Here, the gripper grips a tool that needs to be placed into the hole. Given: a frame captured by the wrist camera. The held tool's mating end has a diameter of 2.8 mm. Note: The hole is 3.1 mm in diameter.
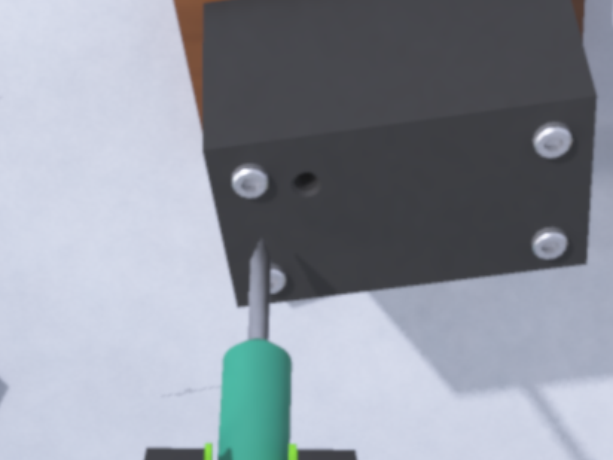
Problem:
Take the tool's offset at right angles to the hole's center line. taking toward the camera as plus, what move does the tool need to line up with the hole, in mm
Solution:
+5.2 mm

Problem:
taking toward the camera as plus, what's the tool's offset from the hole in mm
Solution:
-5.2 mm

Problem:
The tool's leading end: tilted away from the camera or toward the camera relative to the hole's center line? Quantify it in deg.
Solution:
6° toward

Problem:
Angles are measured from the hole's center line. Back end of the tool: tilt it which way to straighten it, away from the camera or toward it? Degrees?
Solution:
Toward the camera, 6°

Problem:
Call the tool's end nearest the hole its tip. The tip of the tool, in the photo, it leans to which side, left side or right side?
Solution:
right

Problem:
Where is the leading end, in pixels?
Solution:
x=262, y=238

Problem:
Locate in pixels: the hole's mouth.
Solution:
x=306, y=184

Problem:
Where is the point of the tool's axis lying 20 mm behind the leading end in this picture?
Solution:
x=257, y=355

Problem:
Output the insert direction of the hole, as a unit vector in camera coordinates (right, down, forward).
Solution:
[-0.02, -0.81, 0.59]

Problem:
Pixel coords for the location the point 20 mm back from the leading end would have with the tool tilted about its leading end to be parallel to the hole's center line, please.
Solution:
x=265, y=345

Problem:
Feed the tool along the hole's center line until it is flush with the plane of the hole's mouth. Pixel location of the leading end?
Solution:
x=261, y=217

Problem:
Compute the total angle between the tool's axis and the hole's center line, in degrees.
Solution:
6
